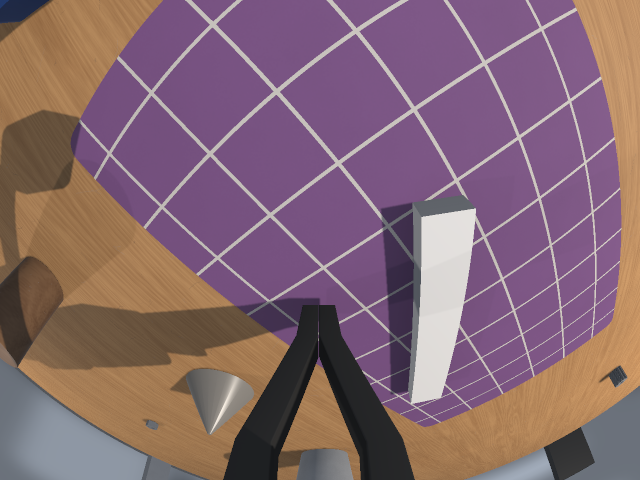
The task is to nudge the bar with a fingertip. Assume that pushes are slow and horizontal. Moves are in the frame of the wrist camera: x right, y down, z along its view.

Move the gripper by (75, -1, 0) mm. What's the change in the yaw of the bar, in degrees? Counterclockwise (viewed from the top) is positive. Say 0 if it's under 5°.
-26

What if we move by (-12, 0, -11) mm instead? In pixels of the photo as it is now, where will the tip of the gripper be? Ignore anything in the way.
(291, 323)

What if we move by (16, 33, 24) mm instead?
(345, 360)
